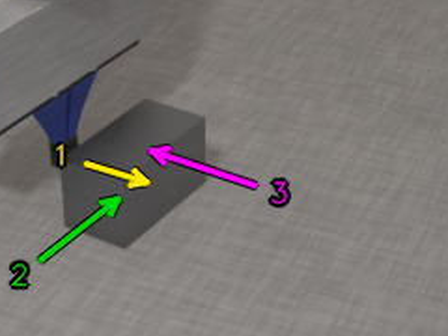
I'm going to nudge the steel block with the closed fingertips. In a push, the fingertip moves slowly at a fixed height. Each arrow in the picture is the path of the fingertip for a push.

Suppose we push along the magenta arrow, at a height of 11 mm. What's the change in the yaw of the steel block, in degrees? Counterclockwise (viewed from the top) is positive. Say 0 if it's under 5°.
41
